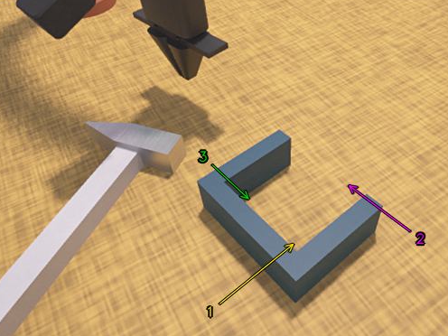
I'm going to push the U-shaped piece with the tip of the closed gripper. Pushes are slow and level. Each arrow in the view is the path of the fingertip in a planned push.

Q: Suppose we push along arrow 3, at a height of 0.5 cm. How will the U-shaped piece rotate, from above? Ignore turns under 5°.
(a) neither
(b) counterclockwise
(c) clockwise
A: a
